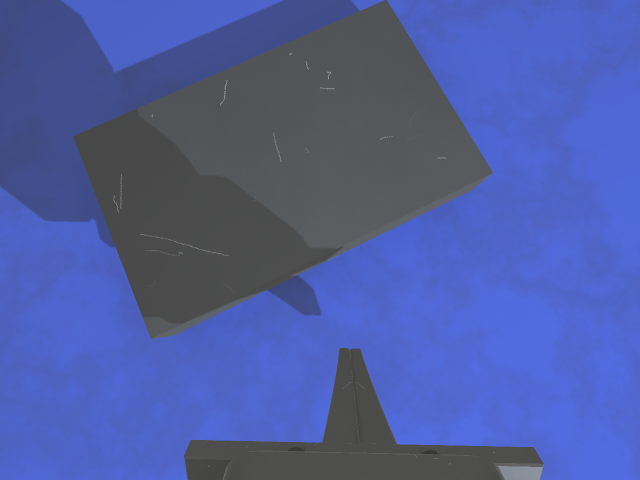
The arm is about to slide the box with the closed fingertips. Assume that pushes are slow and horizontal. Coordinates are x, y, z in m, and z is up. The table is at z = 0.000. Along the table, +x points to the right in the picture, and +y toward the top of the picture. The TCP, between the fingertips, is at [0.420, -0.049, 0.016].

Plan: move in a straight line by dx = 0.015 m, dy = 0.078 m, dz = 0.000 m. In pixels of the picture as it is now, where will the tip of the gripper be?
[381, 173]

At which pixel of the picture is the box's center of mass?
[282, 164]

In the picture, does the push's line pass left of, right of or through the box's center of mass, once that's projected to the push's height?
Right of it

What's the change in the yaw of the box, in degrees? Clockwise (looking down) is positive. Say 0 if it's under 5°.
-18
